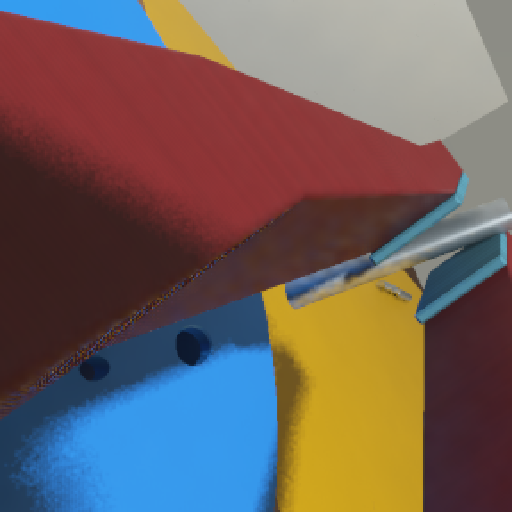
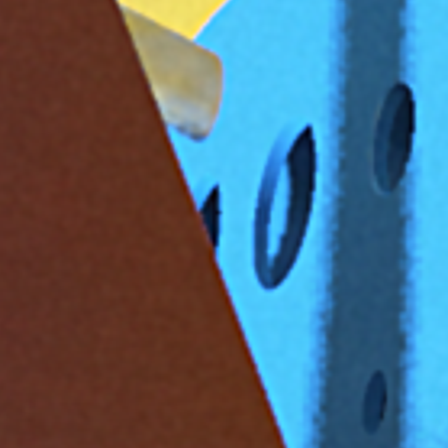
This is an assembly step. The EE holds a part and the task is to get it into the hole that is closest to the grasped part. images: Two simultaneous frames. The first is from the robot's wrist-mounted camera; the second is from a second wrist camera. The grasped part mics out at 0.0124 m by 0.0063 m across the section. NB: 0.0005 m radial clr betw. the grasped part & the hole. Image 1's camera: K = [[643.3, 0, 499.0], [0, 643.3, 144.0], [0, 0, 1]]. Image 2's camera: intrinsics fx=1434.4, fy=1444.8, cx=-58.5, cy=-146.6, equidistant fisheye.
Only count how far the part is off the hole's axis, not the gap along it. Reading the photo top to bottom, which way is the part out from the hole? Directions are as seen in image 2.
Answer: Toward the bottom
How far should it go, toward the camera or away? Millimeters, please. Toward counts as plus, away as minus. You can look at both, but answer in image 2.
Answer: +1 mm
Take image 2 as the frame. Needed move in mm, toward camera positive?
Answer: 1 mm
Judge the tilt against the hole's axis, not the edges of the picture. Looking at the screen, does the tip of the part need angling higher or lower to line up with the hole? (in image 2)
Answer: Higher
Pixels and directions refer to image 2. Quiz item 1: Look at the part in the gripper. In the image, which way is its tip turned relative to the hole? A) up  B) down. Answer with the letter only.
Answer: B
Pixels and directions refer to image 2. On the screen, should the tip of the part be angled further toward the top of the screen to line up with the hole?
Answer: Yes
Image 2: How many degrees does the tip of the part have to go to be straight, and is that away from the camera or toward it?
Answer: 3°, away from the camera
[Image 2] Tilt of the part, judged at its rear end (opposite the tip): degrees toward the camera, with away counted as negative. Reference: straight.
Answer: -3°
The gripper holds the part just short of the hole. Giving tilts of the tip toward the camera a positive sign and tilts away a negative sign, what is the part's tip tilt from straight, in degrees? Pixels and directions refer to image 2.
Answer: +3°
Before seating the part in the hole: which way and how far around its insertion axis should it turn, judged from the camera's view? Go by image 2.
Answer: clockwise 17°
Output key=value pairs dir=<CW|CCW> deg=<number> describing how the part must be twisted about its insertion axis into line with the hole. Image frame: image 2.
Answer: dir=CW deg=17
